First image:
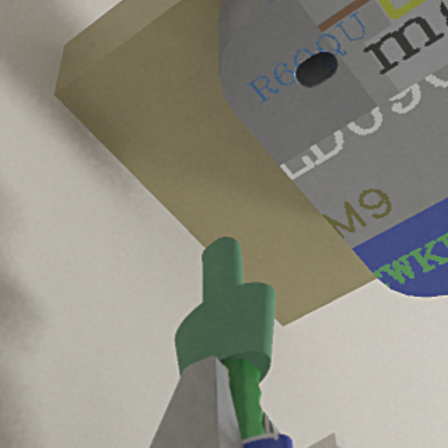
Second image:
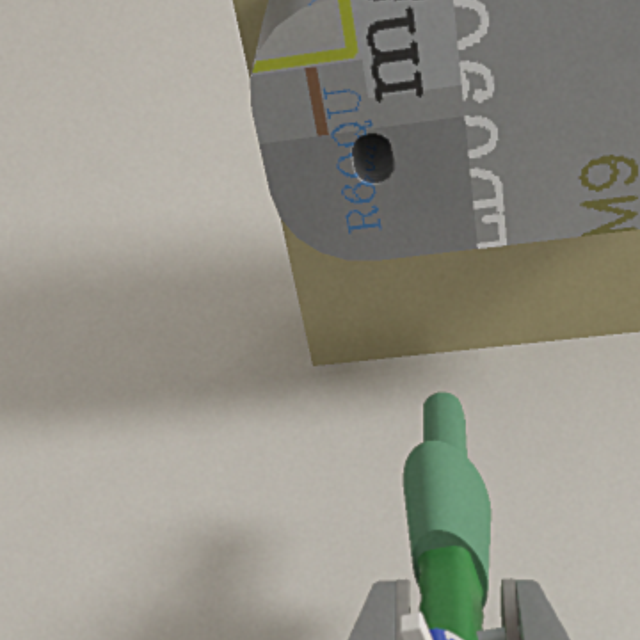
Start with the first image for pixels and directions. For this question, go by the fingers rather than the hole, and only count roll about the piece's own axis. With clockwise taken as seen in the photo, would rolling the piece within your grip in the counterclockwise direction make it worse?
Yes
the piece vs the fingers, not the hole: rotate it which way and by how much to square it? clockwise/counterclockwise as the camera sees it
clockwise, 14°
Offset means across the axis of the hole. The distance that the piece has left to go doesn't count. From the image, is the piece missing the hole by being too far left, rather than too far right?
Yes
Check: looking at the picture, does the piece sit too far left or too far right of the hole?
Too far left
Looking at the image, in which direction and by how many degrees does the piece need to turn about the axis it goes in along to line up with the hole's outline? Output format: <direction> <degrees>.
clockwise 8
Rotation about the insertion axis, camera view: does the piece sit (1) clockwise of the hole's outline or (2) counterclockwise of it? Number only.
2
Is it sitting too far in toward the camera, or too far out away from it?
Too far out away from it
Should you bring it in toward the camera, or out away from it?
In toward the camera
